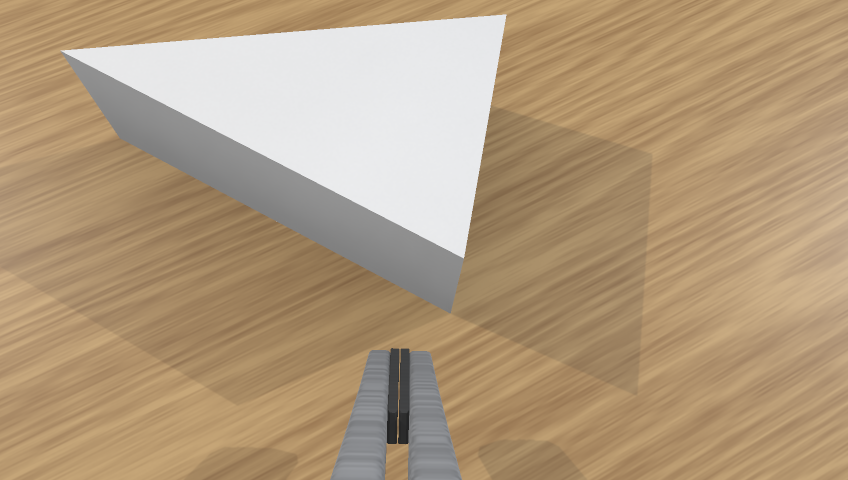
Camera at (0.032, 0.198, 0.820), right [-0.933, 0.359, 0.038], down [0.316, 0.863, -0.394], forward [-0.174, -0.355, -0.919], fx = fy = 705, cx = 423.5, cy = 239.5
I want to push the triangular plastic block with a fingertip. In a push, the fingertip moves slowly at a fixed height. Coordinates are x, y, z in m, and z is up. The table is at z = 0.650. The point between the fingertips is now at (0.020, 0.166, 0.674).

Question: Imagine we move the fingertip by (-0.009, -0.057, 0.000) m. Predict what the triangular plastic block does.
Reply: It slides, and turns counterclockwise by about 25° (seen from above).

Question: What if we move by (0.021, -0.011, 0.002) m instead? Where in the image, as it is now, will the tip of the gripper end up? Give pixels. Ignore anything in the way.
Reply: (283, 345)

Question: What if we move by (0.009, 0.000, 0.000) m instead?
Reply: (361, 377)

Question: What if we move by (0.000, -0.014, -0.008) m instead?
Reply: (377, 313)
